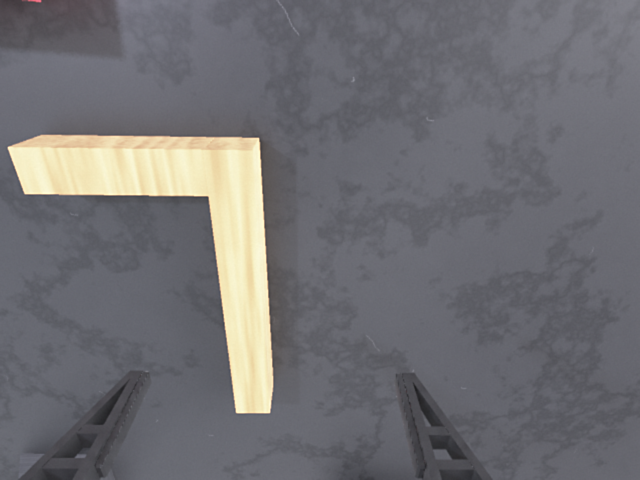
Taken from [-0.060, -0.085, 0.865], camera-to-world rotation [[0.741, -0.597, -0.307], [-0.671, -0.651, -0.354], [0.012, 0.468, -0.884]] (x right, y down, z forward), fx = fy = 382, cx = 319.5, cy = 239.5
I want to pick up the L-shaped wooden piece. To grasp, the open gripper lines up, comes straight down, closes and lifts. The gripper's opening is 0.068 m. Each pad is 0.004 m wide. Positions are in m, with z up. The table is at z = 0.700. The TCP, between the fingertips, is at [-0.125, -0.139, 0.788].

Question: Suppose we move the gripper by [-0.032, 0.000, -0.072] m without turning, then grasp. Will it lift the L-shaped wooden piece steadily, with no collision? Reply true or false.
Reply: true

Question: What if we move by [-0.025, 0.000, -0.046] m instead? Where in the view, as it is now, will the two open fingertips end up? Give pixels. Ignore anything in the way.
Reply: [157, 316] and [325, 318]

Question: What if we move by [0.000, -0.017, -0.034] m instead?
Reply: [224, 329] and [405, 331]

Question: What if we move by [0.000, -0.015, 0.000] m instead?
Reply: [194, 403] and [425, 405]

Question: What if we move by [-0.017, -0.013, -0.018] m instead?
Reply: [172, 378] and [368, 380]

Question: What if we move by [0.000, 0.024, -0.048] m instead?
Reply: [146, 240] and [332, 243]

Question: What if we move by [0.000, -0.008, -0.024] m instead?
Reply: [197, 334] and [396, 336]

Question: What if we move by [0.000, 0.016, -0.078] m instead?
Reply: [187, 219] and [340, 221]

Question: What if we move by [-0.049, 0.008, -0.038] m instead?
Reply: [95, 351] and [266, 352]
